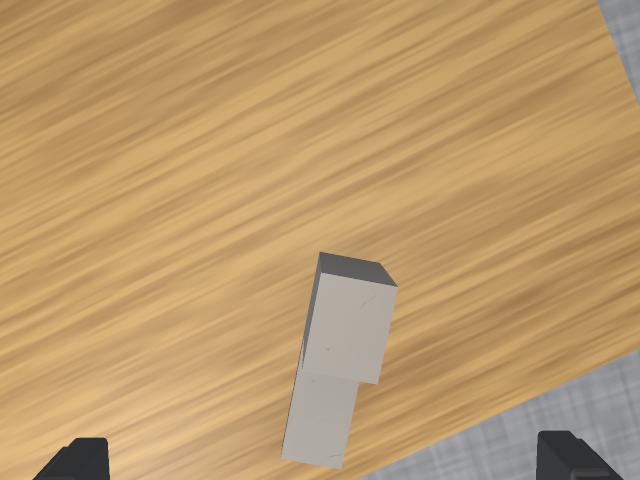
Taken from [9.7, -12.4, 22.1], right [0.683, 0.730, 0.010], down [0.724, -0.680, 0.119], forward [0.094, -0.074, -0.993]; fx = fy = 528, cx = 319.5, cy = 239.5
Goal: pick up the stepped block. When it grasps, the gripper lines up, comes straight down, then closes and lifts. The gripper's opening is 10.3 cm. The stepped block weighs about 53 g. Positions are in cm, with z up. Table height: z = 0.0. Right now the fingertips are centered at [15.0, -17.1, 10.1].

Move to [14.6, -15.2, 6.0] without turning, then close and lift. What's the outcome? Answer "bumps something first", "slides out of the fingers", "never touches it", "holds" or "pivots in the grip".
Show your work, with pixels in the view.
Open fingertips: [192, 353] and [520, 349]
Their height above the table: 6.0 cm
Way in: clear.
Between the pads: nothing. They close 1.1 cm short of it.
Answer: never touches it
